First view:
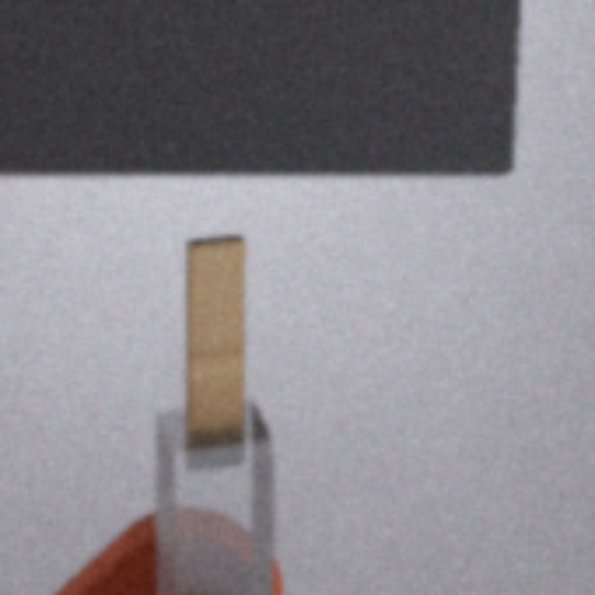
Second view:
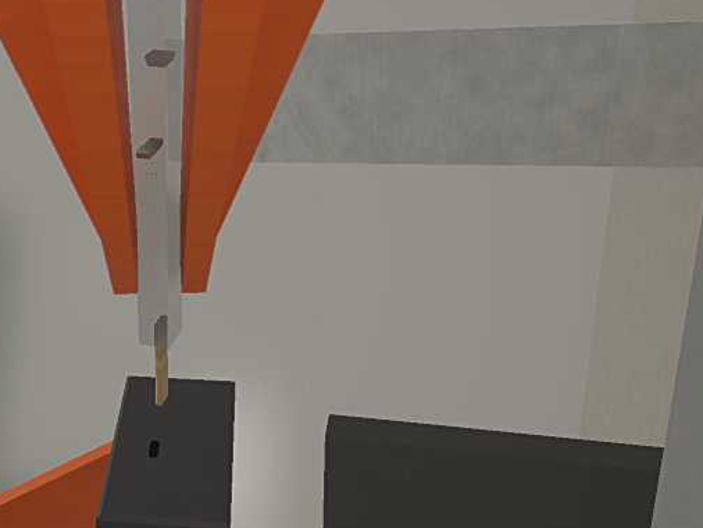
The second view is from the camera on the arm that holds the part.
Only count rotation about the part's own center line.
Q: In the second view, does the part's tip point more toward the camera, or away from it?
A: Away
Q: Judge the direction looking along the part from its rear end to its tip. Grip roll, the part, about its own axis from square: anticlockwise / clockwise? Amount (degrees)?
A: Clockwise, 21.0 degrees
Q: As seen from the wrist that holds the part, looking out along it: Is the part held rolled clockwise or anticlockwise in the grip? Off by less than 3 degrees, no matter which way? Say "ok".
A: Clockwise
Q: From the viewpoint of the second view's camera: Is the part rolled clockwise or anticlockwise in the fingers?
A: Clockwise
